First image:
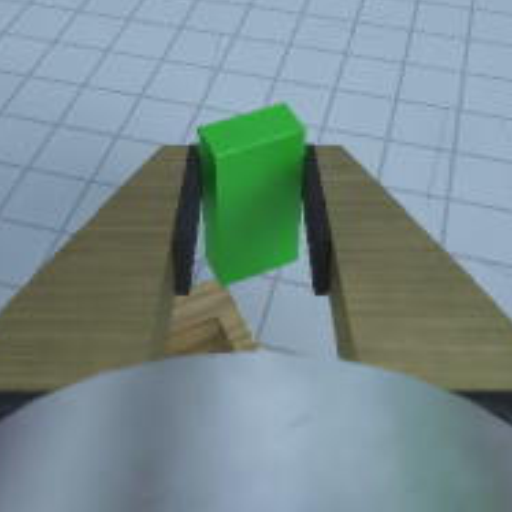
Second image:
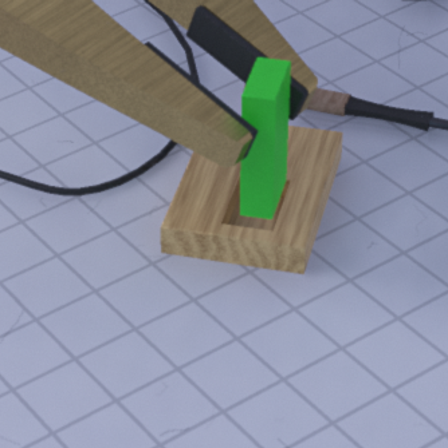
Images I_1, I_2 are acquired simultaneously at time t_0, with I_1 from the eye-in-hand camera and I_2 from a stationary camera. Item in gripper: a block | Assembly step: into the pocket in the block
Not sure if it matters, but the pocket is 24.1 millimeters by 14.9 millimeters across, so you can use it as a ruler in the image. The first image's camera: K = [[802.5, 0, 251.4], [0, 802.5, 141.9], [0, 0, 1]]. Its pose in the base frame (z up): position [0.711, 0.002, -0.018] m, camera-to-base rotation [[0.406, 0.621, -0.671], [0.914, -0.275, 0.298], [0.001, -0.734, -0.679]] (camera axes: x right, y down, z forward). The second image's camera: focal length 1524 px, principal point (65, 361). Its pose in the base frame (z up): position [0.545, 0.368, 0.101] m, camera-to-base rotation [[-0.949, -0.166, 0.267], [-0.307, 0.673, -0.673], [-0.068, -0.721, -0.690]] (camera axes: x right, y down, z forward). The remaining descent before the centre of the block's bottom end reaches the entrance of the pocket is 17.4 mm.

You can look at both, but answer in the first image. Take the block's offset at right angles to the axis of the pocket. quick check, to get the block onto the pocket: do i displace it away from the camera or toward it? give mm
toward the camera, 12 mm
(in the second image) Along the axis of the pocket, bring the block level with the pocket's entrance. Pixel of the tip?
(262, 247)
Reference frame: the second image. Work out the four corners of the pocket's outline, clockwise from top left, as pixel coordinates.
(240, 173), (290, 180), (273, 231), (221, 223)
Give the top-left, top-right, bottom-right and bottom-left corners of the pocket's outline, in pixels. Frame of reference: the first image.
(115, 352), (217, 314), (243, 367), (137, 409)
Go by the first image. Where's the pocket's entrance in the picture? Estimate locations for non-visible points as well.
(179, 359)
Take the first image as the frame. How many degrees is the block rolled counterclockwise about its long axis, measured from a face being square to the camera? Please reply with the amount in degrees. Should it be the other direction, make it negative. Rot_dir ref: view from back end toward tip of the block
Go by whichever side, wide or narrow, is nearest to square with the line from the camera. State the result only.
24
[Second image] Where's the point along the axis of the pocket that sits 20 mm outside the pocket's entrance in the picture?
(257, 144)
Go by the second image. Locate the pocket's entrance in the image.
(256, 201)
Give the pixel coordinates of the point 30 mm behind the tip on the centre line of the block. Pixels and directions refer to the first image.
(251, 159)
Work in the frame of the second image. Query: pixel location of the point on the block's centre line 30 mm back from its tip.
(265, 104)
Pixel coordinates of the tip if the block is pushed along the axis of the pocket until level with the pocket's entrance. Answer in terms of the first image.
(251, 308)
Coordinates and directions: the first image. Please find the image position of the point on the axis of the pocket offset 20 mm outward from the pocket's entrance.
(173, 305)
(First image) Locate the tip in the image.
(251, 259)
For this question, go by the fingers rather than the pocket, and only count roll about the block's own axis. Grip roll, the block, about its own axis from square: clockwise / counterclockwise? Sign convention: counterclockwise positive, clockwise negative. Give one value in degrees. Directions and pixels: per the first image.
24
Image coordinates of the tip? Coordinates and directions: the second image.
(263, 197)
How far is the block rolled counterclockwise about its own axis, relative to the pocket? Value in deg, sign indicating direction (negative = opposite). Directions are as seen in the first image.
0
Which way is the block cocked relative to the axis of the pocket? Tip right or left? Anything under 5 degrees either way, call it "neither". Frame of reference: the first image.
neither
